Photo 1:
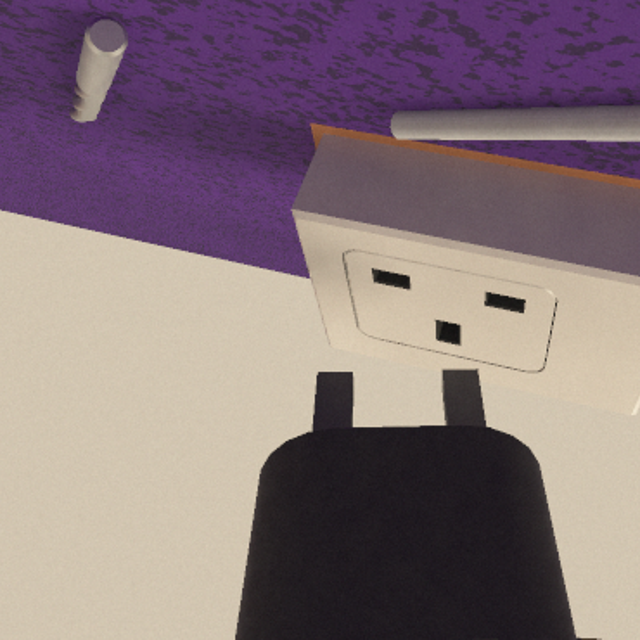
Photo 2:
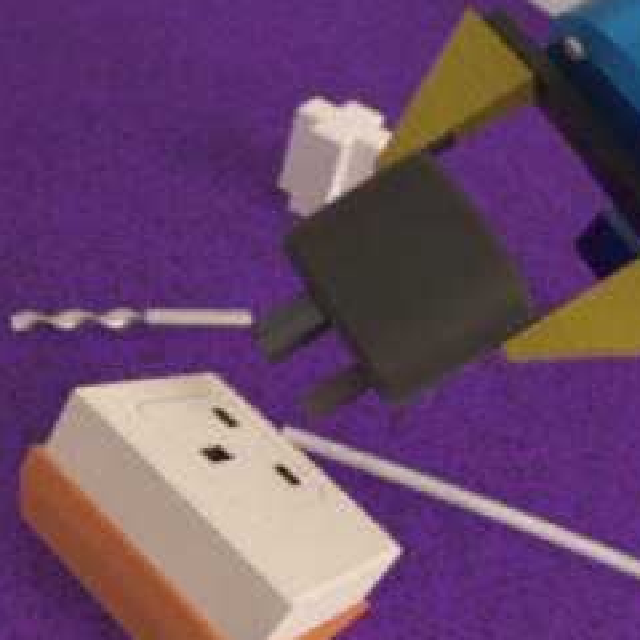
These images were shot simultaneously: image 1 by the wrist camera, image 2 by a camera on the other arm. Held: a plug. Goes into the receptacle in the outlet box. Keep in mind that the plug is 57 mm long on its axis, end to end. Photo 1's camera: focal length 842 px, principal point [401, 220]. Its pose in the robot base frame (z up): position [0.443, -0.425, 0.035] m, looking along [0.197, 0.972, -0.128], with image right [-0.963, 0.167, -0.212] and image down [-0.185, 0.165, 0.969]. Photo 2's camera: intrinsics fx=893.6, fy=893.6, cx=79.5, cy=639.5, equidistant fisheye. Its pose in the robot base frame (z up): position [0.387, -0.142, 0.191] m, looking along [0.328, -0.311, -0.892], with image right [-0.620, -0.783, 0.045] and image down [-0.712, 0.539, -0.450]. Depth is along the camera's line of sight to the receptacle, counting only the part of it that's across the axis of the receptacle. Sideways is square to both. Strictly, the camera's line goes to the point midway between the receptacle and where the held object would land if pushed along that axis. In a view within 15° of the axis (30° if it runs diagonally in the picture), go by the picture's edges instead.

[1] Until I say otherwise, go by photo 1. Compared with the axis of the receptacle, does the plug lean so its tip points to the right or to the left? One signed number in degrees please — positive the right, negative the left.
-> -13
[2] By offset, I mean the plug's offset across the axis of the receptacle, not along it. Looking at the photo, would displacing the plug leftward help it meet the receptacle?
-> No
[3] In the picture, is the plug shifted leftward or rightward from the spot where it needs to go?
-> It's shifted leftward.
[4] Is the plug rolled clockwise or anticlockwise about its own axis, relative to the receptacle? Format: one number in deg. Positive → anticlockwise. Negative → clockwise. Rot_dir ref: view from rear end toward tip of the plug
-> 0
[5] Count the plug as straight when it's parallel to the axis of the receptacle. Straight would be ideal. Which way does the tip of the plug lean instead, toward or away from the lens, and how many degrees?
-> Away from the lens, 26°
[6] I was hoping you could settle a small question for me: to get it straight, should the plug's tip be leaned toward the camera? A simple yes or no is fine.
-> Yes
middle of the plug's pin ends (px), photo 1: [398, 416]
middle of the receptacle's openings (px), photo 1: [447, 315]
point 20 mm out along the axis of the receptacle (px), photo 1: [422, 407]
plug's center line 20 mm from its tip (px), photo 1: [400, 504]
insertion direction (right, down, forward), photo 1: [0.26, -0.80, 0.54]
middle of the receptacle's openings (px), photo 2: [234, 450]
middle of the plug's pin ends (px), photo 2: [271, 363]
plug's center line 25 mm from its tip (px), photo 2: [363, 305]
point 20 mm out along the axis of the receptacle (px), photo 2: [276, 384]
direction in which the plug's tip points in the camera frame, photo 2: [-0.78, 0.47, 0.41]
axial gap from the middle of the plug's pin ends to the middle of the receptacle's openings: 23 mm
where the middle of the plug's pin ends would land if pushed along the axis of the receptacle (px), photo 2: [224, 439]
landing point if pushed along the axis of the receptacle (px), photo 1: [428, 309]
